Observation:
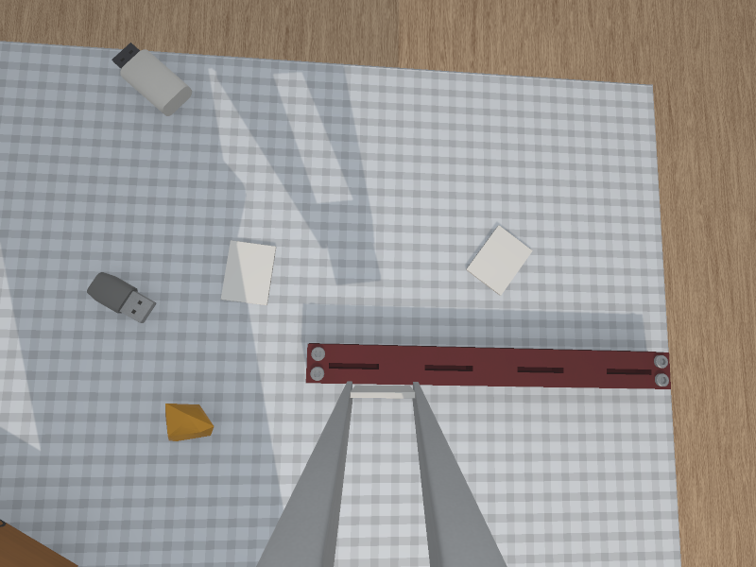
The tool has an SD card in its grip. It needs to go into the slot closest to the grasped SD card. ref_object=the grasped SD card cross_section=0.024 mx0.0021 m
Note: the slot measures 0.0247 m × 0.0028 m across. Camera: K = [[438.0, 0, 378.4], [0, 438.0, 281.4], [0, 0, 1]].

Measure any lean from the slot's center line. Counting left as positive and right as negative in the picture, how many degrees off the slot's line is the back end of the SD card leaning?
5°

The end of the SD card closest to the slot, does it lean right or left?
It leans right.

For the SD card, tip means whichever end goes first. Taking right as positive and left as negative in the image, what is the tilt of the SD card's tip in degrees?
5°

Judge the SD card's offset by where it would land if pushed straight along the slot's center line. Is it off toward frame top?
No

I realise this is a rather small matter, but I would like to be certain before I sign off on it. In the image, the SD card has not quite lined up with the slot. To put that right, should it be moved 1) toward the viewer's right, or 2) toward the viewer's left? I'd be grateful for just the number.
2

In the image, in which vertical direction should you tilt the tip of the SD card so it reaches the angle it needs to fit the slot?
Up
